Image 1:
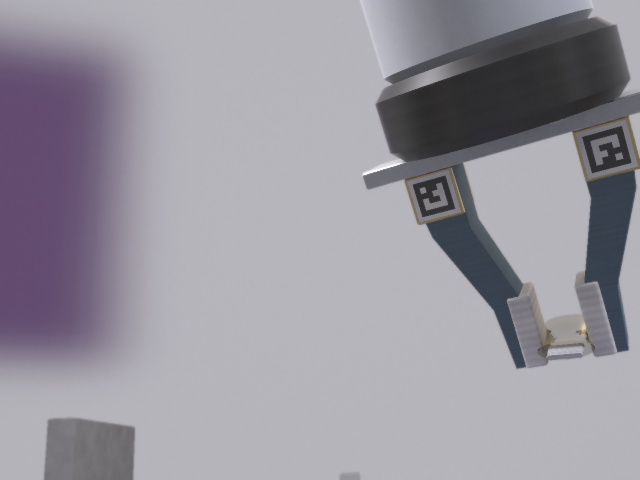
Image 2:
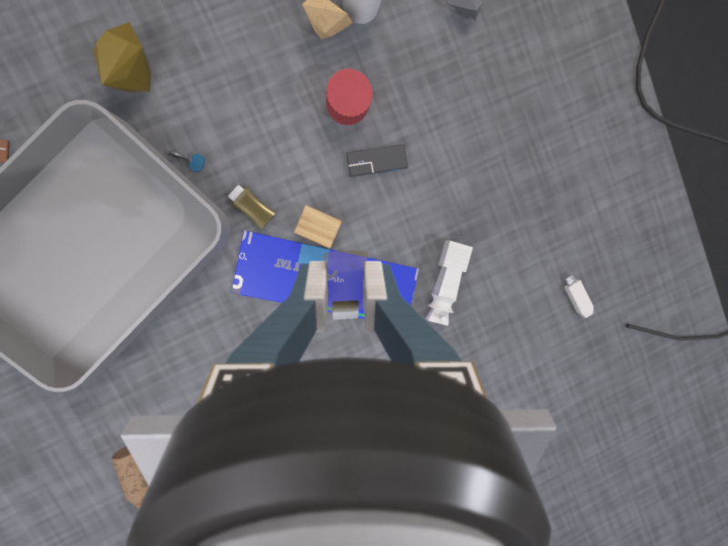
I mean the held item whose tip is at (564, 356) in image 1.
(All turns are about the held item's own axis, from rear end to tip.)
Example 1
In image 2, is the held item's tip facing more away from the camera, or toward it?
away
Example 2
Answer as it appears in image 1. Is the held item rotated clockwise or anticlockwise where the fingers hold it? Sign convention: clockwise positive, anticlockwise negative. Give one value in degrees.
5.0
